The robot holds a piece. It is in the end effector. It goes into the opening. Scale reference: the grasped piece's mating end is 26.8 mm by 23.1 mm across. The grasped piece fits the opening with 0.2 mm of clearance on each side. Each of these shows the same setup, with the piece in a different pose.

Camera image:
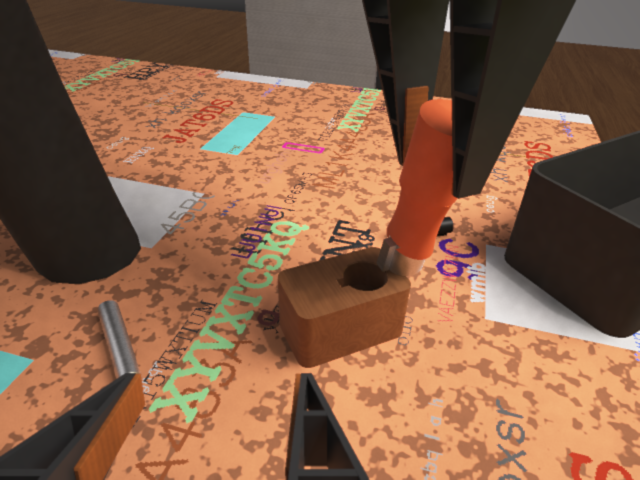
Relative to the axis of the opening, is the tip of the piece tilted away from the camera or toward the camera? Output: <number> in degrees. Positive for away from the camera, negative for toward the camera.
9

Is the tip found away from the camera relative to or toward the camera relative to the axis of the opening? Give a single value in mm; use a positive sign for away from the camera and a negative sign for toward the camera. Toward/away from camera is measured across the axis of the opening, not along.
13.0

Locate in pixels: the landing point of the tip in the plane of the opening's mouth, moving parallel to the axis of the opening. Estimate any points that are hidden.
[401, 264]

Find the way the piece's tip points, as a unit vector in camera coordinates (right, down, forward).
[-0.12, 0.69, 0.71]

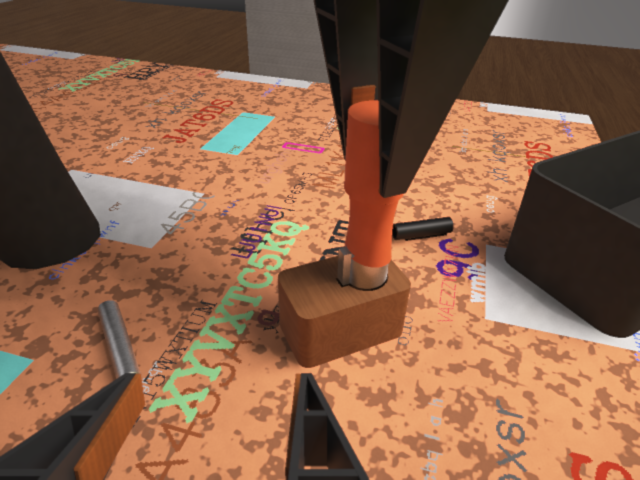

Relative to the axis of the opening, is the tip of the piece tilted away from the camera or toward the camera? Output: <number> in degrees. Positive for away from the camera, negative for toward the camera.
0

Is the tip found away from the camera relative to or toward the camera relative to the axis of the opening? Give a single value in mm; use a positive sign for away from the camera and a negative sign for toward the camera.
0.0

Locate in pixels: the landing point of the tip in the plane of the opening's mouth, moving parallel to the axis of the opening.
[365, 275]

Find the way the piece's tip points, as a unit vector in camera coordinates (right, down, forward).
[-0.03, 0.81, 0.59]

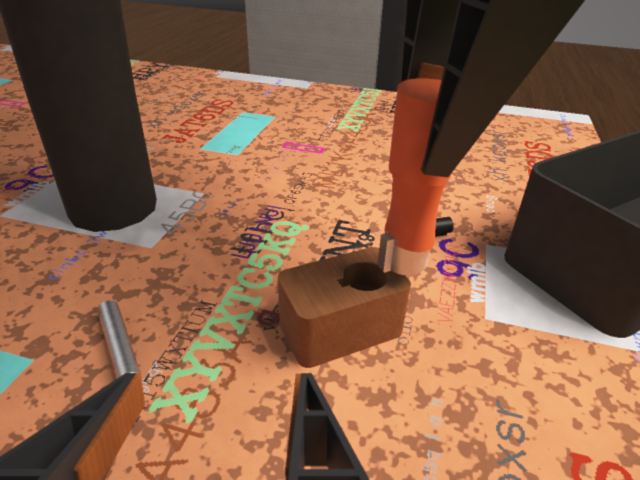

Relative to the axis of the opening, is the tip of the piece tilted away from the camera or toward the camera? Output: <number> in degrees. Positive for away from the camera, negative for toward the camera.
0

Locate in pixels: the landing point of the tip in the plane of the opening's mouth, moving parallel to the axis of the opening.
[402, 277]

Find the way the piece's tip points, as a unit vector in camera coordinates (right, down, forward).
[-0.03, 0.81, 0.58]

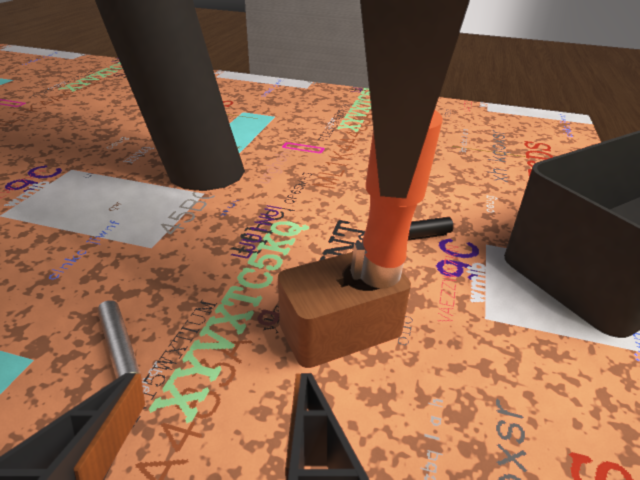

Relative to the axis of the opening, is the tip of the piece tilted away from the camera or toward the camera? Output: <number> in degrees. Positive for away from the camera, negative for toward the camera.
1

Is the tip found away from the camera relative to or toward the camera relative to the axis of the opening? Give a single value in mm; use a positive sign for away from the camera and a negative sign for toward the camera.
1.6

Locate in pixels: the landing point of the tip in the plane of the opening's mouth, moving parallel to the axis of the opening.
[378, 274]

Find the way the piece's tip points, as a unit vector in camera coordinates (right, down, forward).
[-0.07, 0.79, 0.61]
